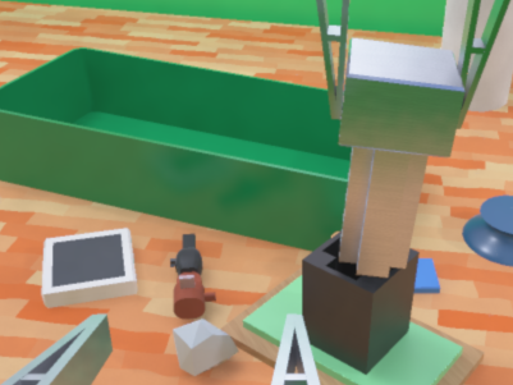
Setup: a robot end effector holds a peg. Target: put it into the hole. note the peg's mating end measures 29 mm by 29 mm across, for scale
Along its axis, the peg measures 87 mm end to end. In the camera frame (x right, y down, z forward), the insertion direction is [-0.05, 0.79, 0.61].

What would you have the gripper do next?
Tilt the peg's upper end 4° left, pivoting on its bottom. Twist it 34° clockwise, as seen from its upper end. Shift the peg 4.7 mm left and 5.1 mm away from the camera. Then guide it straight in.
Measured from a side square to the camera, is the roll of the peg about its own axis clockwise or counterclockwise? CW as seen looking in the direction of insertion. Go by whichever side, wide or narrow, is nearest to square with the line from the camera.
Counterclockwise
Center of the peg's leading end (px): (372, 256)
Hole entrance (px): (361, 255)
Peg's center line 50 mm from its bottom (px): (389, 152)
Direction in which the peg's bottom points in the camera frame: [-0.12, 0.80, 0.59]
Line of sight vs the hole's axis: 54°
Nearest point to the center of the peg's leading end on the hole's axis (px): (362, 248)
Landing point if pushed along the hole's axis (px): (371, 263)
